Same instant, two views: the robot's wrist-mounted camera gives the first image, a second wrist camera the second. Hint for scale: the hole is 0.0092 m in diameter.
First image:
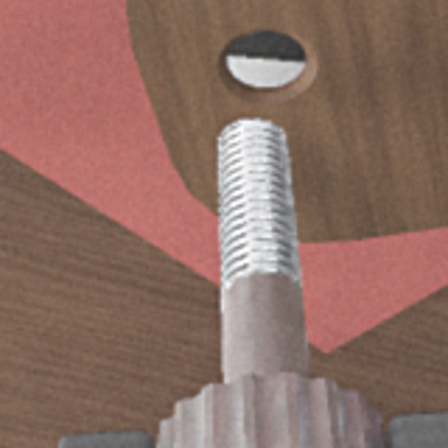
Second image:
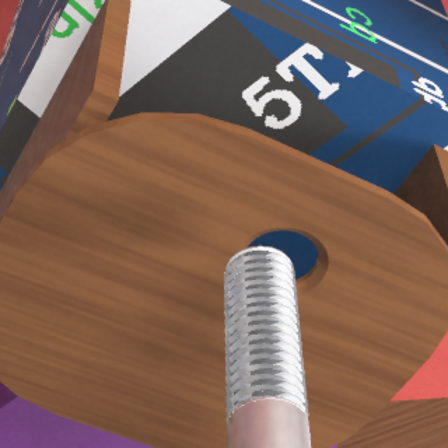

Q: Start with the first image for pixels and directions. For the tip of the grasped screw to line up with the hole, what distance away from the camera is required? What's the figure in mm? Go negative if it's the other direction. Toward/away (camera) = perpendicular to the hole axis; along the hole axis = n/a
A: -5.5
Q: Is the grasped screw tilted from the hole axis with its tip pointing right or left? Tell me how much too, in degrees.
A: Left, 1°
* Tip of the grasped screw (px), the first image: [252, 142]
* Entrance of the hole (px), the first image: [267, 66]
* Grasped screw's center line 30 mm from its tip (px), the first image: [267, 381]
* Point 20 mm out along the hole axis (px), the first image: [274, 199]
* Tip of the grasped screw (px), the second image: [259, 270]
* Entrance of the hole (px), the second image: [281, 263]
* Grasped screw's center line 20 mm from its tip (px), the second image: [267, 415]
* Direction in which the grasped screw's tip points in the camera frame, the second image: [-0.03, -0.57, 0.82]
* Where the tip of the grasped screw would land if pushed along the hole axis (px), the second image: [256, 232]
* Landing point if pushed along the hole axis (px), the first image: [251, 102]
